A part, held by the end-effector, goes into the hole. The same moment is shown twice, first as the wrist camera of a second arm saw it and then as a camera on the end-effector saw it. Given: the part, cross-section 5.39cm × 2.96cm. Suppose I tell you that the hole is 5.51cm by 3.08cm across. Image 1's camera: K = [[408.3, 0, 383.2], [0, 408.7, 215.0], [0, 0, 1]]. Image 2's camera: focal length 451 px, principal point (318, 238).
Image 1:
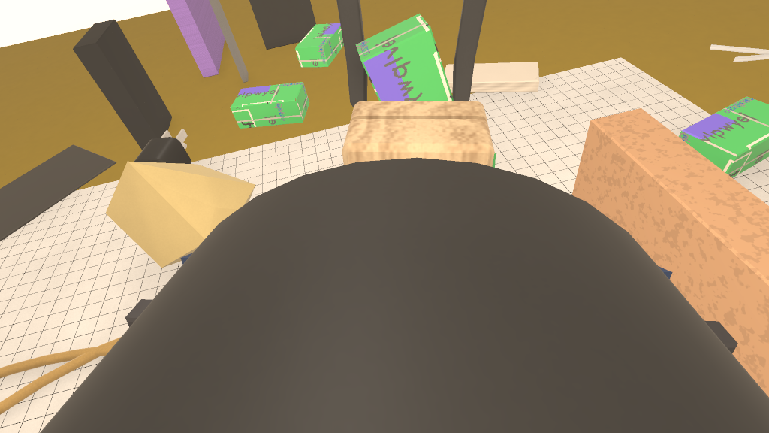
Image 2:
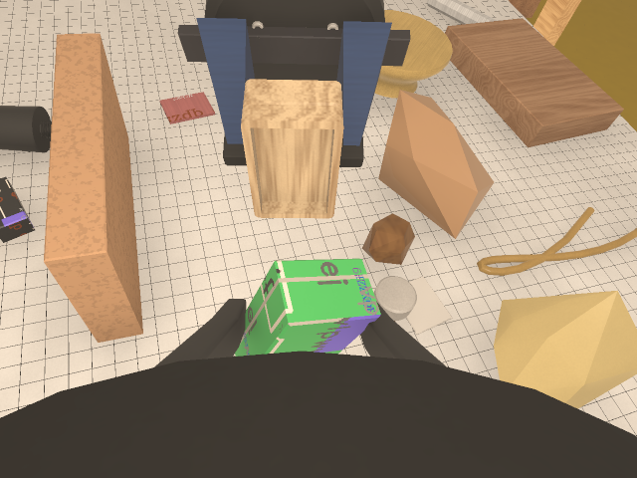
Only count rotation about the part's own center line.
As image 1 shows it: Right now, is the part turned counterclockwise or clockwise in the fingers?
counterclockwise
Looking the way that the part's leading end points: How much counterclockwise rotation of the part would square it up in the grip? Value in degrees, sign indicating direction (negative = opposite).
20
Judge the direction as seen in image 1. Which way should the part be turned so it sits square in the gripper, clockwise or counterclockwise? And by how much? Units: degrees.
20° clockwise
